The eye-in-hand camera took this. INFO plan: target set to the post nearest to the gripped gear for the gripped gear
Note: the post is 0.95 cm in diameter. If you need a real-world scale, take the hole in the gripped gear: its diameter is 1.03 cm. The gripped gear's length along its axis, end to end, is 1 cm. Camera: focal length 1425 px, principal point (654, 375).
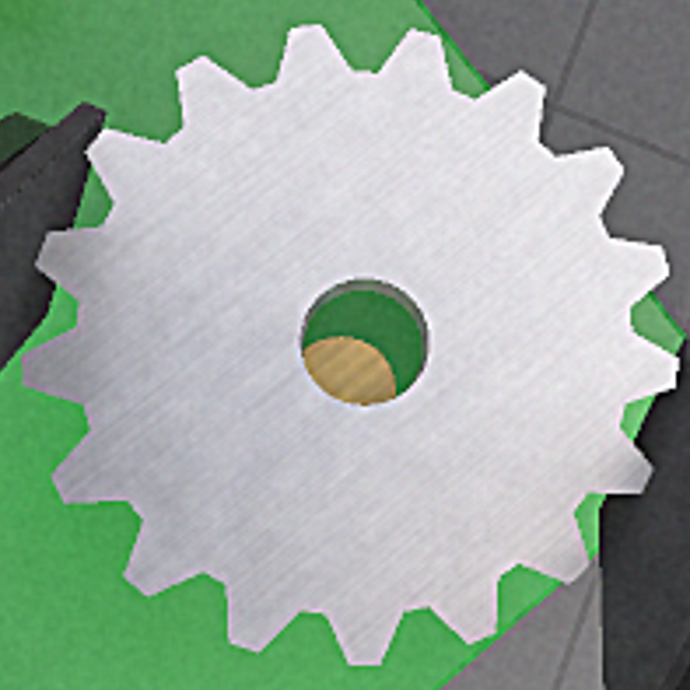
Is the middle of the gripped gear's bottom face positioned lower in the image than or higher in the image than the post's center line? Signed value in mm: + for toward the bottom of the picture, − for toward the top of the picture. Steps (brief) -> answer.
Leading end at (363, 348), post at (340, 390)
Gap along the axis ≈ 1.7 mm
Pushed straight on, it lands at (362, 348)
Its miss has a component of 41.7 px toward the top of the picture
Scale that way ≈ 11.32 px/mm
Offset = 41.7 / 11.32 = 3.7 mm
Answer: -3.7

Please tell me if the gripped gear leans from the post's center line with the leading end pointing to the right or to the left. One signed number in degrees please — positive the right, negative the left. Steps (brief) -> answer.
Leading end at (363, 348)
10 mm back along its center line: (365, 341)
If it were straight, that would be at (366, 349)
The difference has a component of 1.5 px to the left
At about 12.68 px/mm, that's 1.5 / 12.68 = 0.1 mm
Its back end leans asin(0.1 / 10) = 1° that way, so its leading end points to the right
Answer: +1

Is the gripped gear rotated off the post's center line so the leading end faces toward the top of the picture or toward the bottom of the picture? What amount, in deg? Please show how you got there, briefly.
Leading end at (363, 348)
10 mm back along its center line: (365, 341)
If it were straight, that would be at (366, 349)
The difference has a component of 7.3 px toward the top of the picture
At about 12.44 px/mm, that's 7.3 / 12.44 = 0.6 mm
Its back end leans asin(0.6 / 10) = 3° that way, so its leading end points toward the bottom of the picture
Answer: 3 degrees down

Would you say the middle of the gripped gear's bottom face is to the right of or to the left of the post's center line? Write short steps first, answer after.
Leading end at (363, 348), post at (340, 390)
Gap along the axis ≈ 1.7 mm
Pushed straight on, it lands at (362, 348)
Its miss has a component of 22.0 px to the right
Scale that way ≈ 11.57 px/mm
Offset = 22.0 / 11.57 = 1.9 mm
Answer: right

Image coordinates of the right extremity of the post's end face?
(395, 390)

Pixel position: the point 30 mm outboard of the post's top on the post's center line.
(346, 404)

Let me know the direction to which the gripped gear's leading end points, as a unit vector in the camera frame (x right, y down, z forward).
[-0.22, 0.04, 0.98]

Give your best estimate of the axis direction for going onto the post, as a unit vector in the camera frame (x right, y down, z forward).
[-0.23, -0.02, 0.97]
